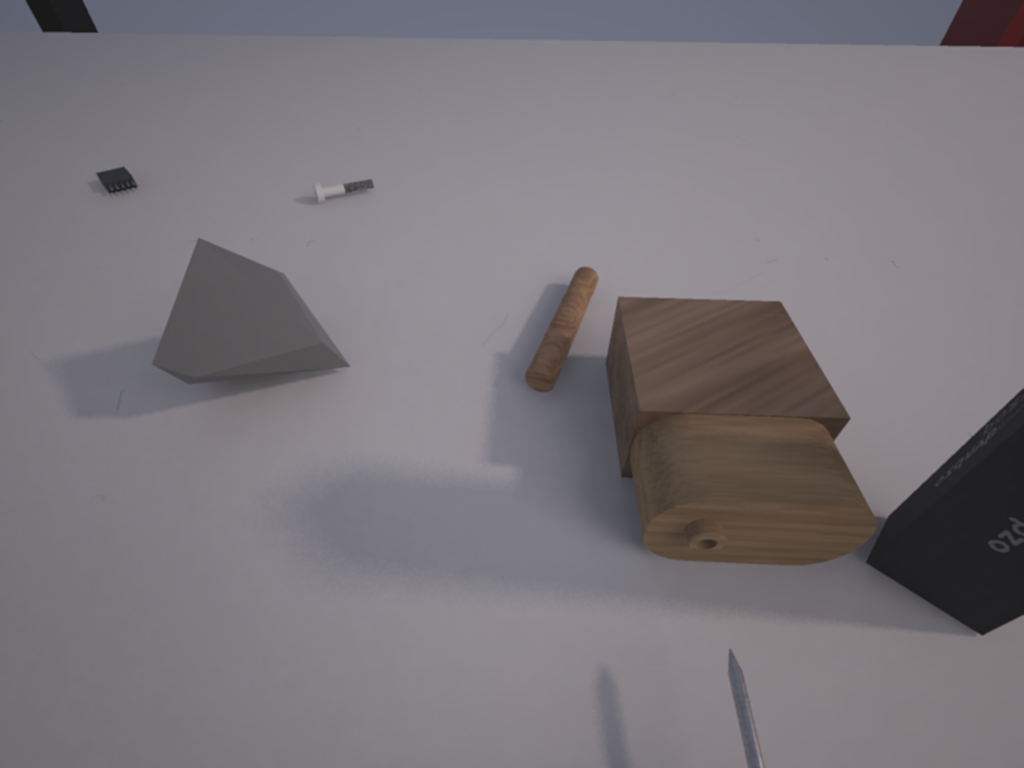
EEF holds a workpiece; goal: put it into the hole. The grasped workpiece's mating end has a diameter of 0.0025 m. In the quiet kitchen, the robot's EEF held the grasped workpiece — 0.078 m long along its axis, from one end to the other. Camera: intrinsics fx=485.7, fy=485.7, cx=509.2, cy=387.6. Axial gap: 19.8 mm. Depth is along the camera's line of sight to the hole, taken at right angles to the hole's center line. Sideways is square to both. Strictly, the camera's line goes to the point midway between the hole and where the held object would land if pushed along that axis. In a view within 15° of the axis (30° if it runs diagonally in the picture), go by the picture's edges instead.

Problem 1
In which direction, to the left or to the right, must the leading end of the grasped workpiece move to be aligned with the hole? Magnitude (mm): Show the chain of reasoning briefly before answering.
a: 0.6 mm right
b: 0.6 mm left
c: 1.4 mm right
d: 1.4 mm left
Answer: Tip at (730, 648), hole at (707, 544)
Gap along the axis ≈ 19.8 mm
Pushed straight in, it lands at (703, 545)
Its miss has a component of 3.2 px to the left
Scale that way ≈ 5.11 px/mm
Offset = 3.2 / 5.11 = 0.6 mm
So: a
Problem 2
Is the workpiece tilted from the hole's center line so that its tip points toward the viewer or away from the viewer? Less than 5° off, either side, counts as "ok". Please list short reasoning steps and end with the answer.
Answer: Tip at (730, 648)
10 mm back along its center line: (745, 715)
If it were straight, that would be at (746, 715)
The difference has a component of 0.9 px away from the viewer
At about 1.5 px/mm, that's 0.9 / 1.5 = 0.6 mm
Its back end leans asin(0.6 / 10) = 3° that way, so its tip points toward the viewer
So: ok
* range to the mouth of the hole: 11.3 cm
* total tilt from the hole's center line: 4°
